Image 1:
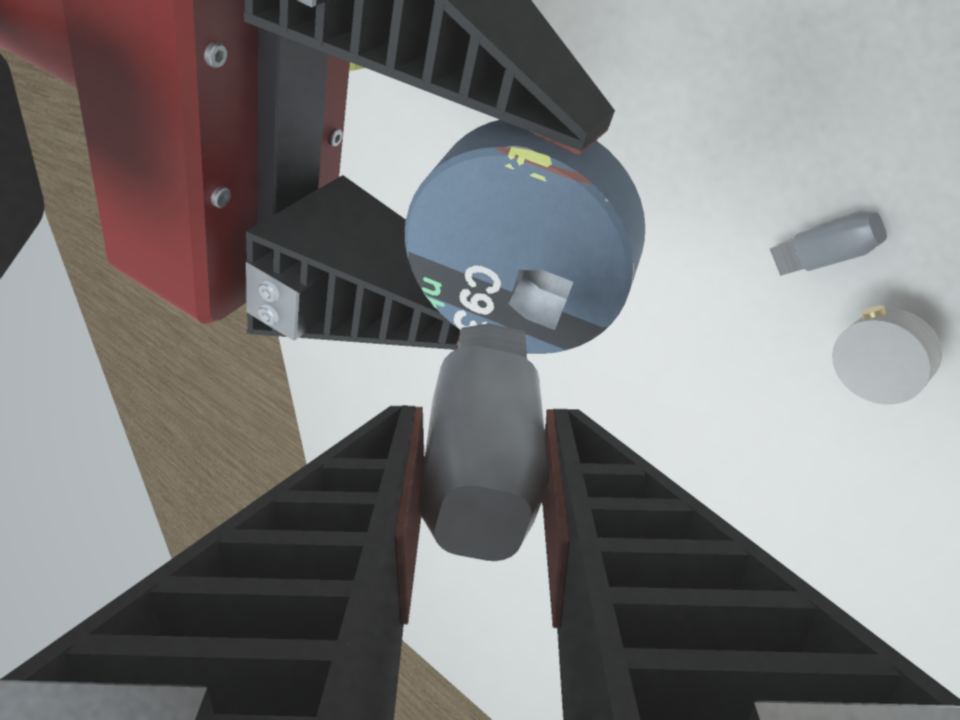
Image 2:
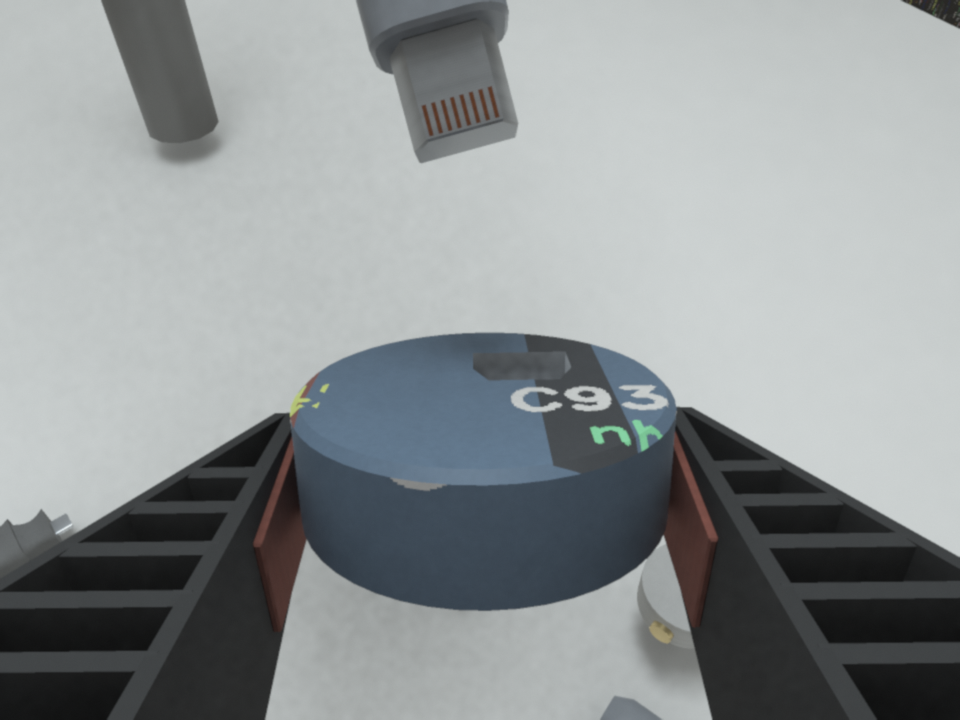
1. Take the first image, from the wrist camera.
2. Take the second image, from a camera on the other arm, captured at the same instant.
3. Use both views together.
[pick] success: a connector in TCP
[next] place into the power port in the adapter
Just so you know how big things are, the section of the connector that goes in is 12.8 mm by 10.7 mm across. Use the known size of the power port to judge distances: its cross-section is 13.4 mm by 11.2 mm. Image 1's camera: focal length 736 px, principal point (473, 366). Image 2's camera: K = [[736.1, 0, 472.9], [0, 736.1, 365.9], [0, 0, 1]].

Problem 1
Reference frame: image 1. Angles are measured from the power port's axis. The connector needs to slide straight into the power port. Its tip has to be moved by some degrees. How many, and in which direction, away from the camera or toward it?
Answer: 16 degrees, toward the camera.

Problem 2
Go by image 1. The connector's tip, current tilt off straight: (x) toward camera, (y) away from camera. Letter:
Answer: y

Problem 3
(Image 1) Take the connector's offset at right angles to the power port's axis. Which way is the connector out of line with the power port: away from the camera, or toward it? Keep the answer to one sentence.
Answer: It is out of line toward the camera.

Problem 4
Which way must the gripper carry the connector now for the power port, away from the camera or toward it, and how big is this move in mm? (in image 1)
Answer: Away from the camera, 6.4 mm.

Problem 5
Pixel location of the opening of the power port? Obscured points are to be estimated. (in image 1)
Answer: (538, 296)

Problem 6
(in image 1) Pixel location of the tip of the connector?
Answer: (485, 355)

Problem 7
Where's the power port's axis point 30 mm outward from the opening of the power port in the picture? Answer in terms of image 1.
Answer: (494, 389)

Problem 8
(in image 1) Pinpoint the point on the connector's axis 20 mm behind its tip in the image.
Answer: (484, 422)

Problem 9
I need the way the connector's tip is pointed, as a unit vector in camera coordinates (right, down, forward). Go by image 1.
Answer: [0.02, -0.51, 0.86]

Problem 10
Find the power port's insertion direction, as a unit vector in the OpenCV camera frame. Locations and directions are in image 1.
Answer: [0.33, -0.62, 0.71]

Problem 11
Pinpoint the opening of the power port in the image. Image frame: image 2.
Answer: (521, 365)

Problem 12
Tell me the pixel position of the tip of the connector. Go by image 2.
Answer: (466, 141)

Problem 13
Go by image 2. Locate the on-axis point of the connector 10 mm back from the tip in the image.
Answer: (445, 58)

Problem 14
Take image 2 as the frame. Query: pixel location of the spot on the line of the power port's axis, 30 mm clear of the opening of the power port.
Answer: (522, 137)

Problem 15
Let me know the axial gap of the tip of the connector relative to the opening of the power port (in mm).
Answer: 29.8

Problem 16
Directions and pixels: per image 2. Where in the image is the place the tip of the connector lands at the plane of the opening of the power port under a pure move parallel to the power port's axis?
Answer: (471, 374)

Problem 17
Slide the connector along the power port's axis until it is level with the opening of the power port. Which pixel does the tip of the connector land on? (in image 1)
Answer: (532, 265)
